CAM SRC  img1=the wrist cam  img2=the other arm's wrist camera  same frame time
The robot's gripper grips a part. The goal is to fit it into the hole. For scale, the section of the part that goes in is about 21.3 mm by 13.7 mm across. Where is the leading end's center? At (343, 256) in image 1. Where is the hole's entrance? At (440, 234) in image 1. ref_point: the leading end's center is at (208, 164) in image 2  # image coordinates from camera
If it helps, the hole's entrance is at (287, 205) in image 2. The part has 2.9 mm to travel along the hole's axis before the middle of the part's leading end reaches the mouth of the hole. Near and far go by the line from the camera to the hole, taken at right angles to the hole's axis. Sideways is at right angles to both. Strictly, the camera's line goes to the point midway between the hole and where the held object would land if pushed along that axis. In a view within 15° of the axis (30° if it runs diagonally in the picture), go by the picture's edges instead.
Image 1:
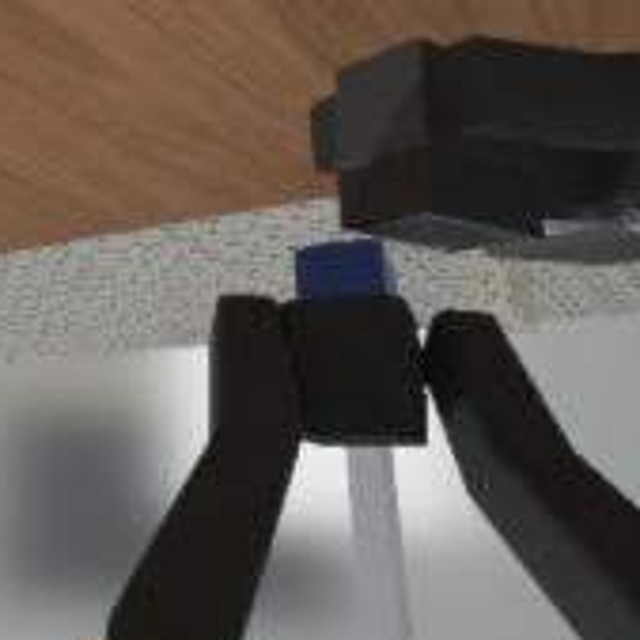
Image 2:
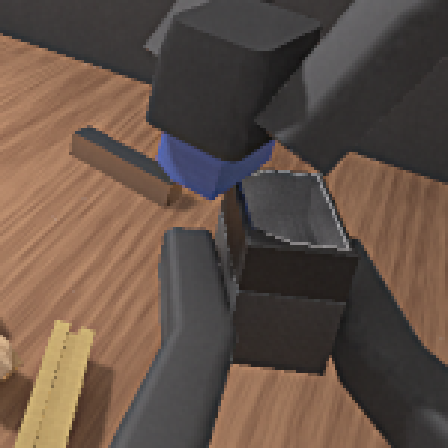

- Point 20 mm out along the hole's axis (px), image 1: (449, 365)
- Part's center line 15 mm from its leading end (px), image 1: (353, 348)
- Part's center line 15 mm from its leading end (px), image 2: (227, 94)
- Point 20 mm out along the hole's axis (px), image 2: (311, 106)
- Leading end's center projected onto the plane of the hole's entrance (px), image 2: (206, 177)
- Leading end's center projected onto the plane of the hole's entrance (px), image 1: (343, 239)

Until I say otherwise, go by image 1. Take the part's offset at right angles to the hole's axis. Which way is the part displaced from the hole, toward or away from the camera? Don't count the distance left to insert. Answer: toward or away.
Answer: away

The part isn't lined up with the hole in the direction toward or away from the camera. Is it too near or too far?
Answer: Too far

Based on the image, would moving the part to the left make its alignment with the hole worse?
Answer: Yes

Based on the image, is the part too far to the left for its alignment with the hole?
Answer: Yes

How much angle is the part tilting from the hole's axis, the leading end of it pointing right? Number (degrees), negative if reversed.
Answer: -4

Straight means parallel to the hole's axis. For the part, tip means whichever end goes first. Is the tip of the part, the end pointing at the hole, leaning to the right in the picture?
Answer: No

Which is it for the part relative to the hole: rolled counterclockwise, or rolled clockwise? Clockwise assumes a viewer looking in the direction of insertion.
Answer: Clockwise
